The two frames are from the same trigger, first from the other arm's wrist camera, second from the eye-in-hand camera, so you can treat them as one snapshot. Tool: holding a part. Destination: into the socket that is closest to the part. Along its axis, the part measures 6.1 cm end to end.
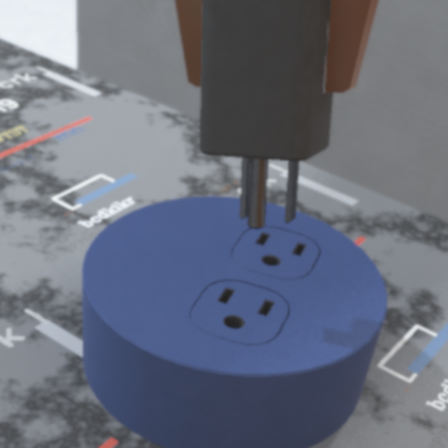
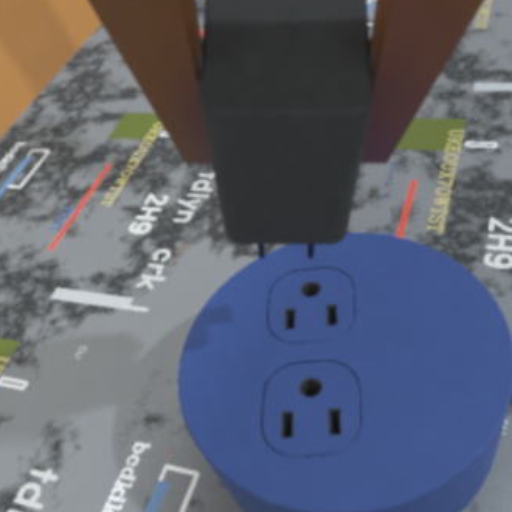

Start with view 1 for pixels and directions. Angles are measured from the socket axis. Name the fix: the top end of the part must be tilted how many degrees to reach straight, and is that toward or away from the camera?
17.9 degrees toward the camera

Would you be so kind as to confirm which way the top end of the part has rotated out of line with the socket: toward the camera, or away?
Away

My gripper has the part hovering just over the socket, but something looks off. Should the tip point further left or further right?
Further left.

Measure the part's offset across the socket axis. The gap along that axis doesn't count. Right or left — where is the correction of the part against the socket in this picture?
Left

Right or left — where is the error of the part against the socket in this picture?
Right

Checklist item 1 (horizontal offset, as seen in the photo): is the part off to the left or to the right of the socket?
Right
